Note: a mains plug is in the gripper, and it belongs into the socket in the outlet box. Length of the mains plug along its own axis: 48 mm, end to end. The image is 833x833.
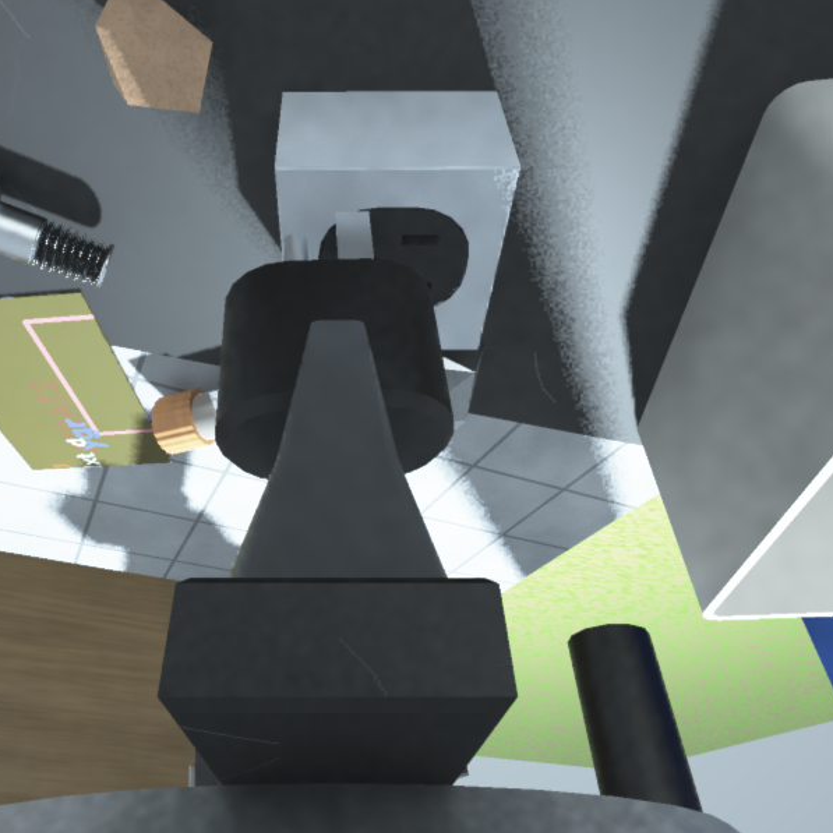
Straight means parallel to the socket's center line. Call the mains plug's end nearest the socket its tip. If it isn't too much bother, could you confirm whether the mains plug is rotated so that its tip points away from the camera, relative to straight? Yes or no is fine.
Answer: No

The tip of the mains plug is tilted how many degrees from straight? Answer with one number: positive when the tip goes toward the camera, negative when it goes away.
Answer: +3°

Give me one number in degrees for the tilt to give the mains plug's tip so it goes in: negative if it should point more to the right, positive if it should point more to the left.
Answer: -2°

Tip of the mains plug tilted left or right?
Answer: Left

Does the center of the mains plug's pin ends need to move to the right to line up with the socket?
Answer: yes

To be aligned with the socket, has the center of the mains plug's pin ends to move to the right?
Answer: yes

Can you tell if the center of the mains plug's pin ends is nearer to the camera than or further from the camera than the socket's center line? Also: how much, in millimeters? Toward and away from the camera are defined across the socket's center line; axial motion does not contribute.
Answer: 9.3 mm nearer
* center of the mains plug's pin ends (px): (325, 239)
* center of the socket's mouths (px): (392, 264)
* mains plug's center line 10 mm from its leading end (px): (327, 275)
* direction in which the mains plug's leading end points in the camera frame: [-0.04, -0.80, 0.60]
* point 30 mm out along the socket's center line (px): (401, 373)
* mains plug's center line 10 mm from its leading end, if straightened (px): (324, 273)
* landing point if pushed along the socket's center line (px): (325, 231)
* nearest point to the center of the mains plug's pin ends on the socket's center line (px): (393, 273)
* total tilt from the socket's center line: 4 degrees
